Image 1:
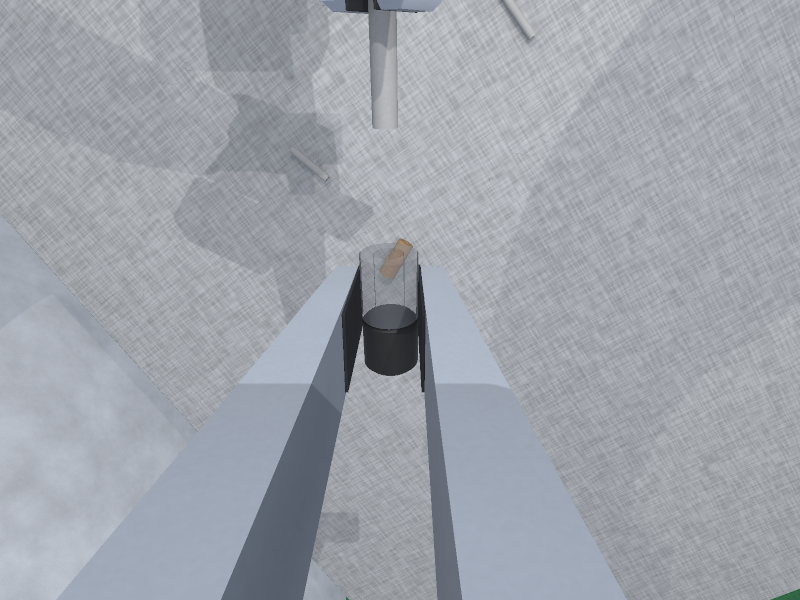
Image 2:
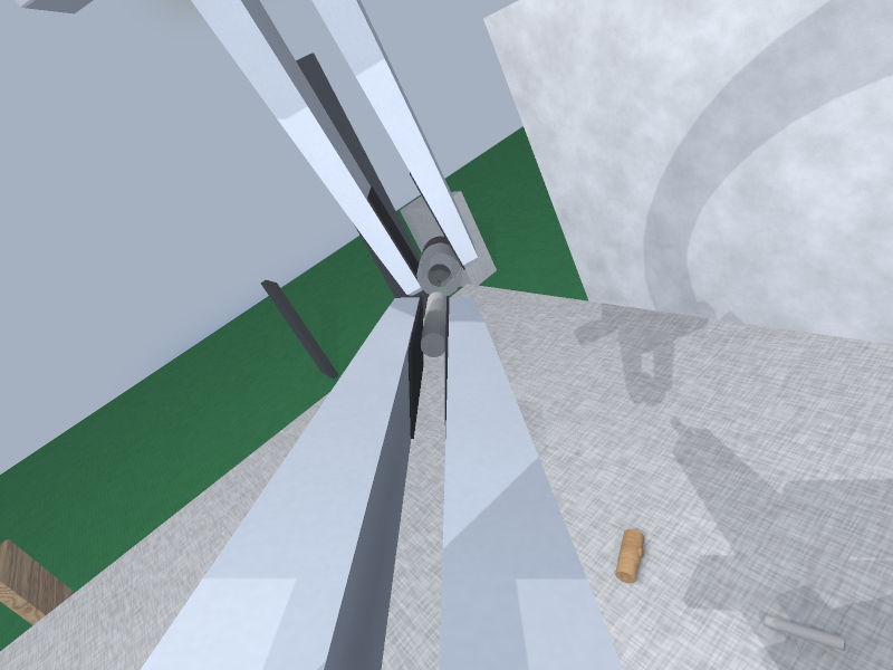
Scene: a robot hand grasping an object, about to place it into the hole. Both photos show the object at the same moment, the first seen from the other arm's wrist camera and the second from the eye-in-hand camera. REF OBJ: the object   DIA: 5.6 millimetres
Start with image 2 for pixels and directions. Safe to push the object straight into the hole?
Yes. It's lined up and straight, so guide it straight in.
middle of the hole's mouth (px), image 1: (388, 253)
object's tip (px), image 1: (385, 127)
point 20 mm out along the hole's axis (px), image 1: (386, 171)
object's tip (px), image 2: (437, 301)
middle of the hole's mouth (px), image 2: (439, 275)
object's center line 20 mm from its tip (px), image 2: (435, 325)
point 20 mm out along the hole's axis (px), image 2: (438, 292)
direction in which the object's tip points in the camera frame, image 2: [0.00, -0.34, 0.94]
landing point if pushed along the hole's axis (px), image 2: (440, 275)
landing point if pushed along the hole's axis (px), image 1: (388, 253)
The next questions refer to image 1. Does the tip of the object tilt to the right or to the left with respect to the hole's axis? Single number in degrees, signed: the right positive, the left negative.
0.0
